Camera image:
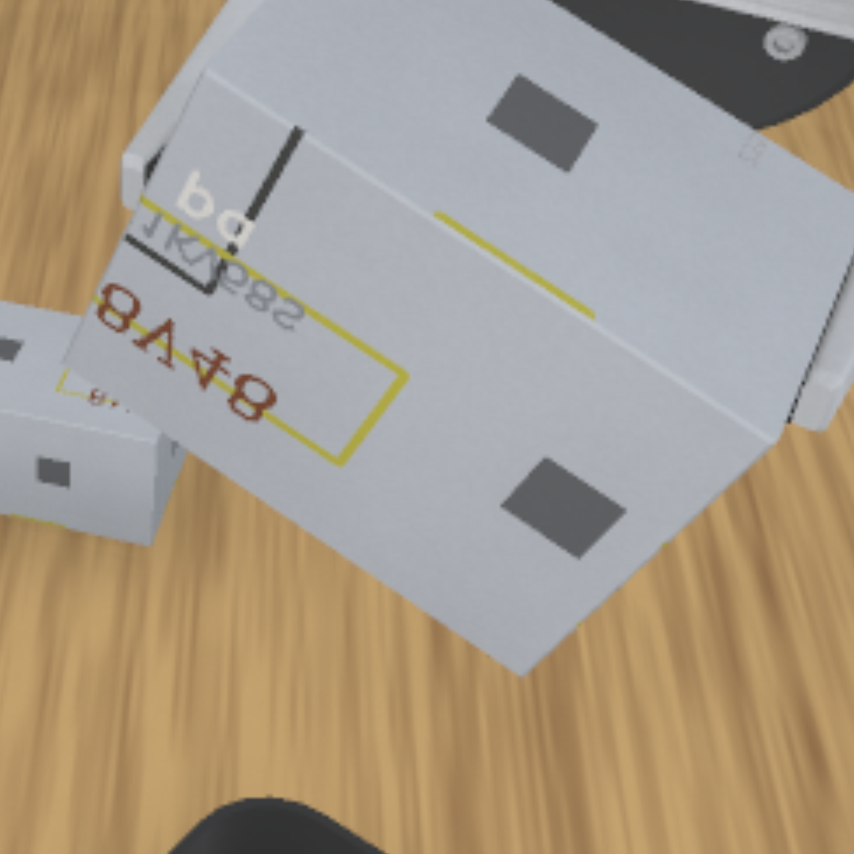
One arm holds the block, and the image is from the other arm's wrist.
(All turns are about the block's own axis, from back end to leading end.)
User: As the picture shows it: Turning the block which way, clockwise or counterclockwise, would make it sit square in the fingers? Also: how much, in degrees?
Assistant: Counterclockwise, 21 deg
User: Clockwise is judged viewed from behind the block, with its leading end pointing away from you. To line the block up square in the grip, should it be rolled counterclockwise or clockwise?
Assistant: Clockwise
